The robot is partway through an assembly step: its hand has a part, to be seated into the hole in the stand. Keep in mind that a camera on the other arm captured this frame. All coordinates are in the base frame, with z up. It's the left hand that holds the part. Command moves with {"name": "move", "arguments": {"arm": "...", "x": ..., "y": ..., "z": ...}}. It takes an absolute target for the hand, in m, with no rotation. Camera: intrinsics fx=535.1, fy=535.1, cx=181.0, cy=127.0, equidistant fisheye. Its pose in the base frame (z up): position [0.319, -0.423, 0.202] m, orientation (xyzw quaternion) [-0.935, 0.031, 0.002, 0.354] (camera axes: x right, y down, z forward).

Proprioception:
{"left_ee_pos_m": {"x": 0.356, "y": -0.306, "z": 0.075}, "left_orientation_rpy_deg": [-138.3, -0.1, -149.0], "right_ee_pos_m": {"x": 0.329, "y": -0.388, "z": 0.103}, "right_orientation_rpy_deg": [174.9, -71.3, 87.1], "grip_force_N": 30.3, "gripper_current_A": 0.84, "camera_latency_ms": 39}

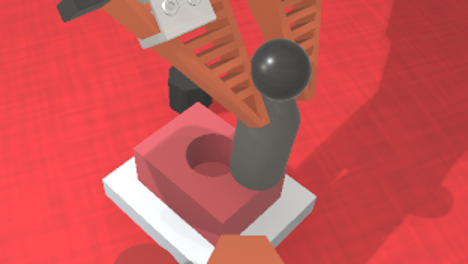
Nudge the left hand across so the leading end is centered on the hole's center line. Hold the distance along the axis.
{"name": "move", "arguments": {"arm": "left", "x": 0.340, "y": -0.297, "z": 0.075}}
